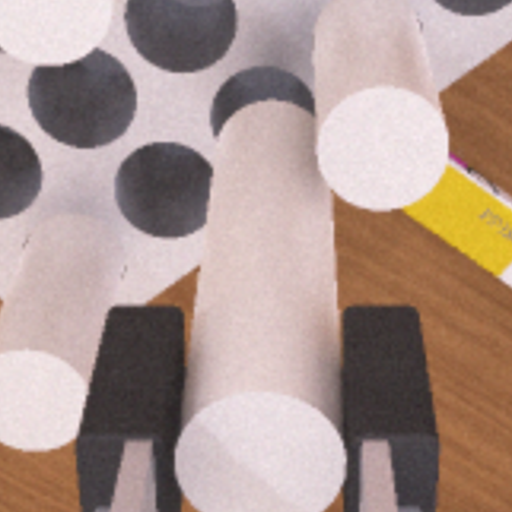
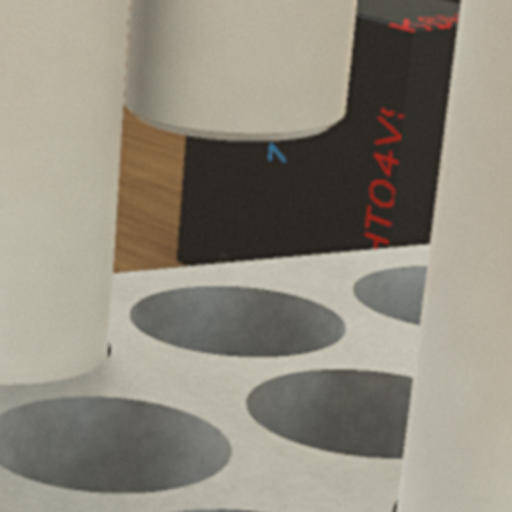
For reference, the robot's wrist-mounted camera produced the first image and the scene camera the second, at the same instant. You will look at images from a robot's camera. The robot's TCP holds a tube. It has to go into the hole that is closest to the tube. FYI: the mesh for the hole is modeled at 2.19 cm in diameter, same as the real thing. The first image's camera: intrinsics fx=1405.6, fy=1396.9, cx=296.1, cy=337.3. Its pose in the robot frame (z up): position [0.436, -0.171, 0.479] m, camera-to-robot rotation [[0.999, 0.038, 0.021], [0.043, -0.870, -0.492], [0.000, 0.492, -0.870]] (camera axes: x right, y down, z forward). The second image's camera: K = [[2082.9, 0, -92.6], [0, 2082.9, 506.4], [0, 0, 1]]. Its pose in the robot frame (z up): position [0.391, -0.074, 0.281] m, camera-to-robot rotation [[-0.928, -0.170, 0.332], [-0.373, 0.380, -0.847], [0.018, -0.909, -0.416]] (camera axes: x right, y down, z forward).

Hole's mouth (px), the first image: (264, 118)
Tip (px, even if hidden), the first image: (272, 151)
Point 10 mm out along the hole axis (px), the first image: (263, 136)
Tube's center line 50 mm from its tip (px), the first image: (268, 271)
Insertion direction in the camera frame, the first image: [0.00, -0.49, 0.87]
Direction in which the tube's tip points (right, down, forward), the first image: [0.00, -0.49, 0.87]
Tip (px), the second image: (232, 115)
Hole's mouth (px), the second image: (237, 320)
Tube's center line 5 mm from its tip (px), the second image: (236, 64)
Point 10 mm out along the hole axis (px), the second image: (245, 224)
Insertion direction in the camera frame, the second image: [-0.02, 0.91, 0.42]
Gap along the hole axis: 21 mm
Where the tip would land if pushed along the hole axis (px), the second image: (215, 321)
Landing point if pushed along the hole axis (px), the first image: (274, 112)
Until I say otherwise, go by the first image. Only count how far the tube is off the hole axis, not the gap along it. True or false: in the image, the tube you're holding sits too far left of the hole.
False
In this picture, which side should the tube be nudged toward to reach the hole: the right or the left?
It should be nudged toward the left.
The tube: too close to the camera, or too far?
Too close
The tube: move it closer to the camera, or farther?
Farther
